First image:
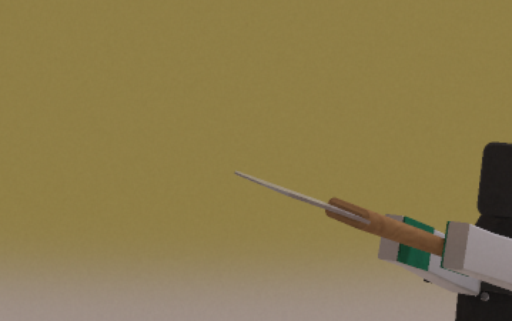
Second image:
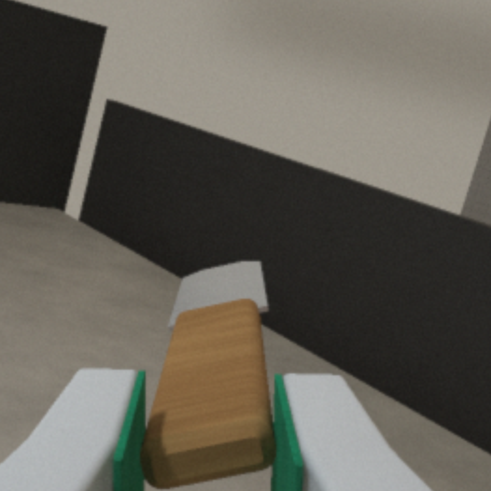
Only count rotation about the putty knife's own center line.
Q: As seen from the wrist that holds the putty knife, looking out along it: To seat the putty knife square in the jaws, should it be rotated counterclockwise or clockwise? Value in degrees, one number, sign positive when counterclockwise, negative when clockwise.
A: -14
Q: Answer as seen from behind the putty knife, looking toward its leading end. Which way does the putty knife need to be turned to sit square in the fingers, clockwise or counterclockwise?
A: Clockwise
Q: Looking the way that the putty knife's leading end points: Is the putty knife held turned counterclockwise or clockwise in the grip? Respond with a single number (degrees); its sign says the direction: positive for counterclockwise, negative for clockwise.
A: +14
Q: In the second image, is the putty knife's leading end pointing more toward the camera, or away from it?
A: Away
